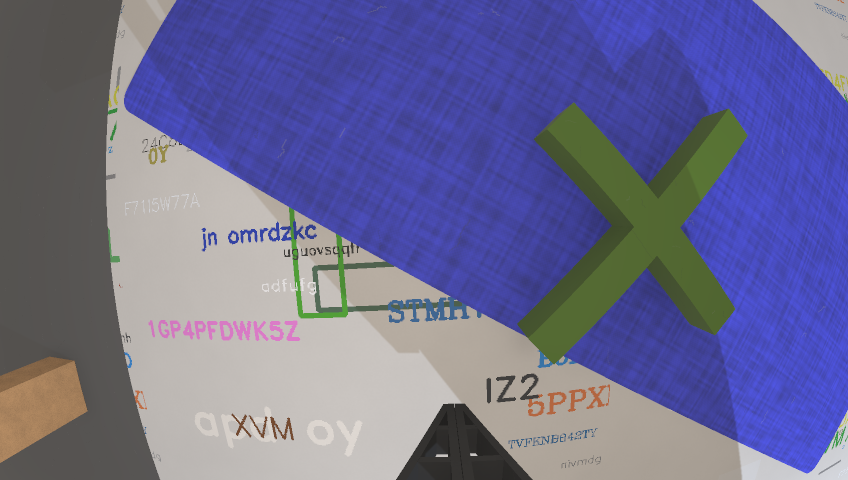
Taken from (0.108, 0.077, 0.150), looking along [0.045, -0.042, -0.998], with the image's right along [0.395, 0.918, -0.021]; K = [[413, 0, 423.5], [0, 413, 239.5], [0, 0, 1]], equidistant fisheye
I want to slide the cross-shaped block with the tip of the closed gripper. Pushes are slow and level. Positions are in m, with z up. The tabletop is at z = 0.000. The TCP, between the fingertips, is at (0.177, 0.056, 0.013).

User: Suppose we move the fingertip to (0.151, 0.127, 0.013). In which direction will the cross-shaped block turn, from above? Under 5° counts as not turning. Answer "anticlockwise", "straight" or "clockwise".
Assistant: straight
